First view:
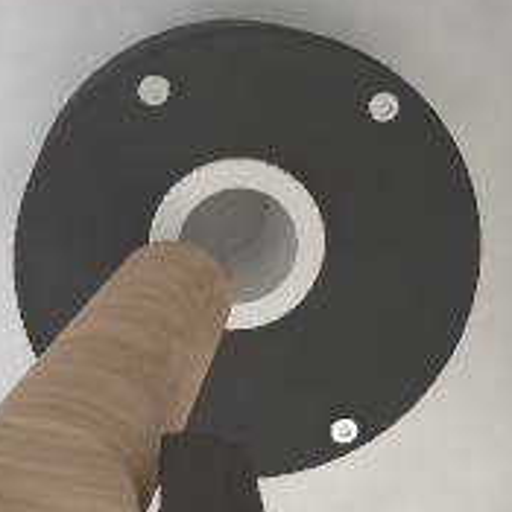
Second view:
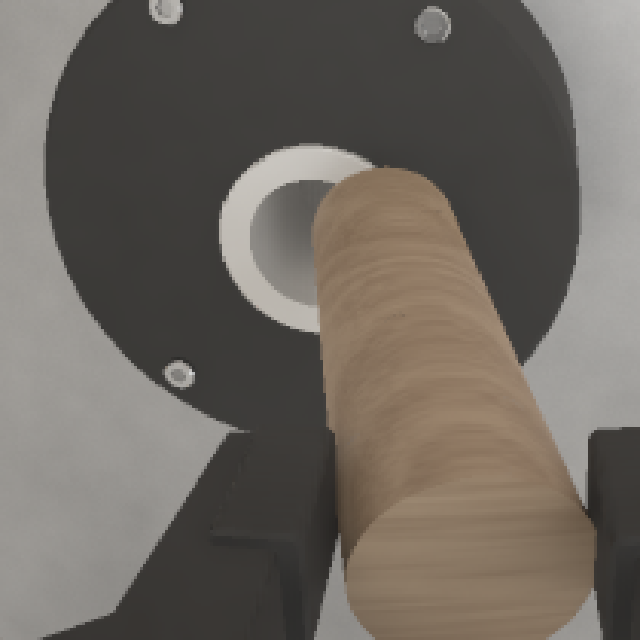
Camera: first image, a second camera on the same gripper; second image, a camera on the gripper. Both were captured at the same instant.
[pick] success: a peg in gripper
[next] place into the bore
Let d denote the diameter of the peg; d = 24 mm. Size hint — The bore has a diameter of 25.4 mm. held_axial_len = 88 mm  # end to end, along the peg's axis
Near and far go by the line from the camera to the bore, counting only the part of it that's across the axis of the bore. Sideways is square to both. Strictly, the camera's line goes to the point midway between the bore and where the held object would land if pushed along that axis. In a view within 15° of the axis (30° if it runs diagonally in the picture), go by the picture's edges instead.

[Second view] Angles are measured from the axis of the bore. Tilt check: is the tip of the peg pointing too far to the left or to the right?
left
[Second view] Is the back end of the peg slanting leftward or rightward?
It slants rightward.
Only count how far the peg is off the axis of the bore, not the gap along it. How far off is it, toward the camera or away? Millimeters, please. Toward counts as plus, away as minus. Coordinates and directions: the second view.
+13.1 mm
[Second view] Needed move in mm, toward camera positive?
-13.1 mm
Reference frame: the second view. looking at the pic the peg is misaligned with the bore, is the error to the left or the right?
to the right
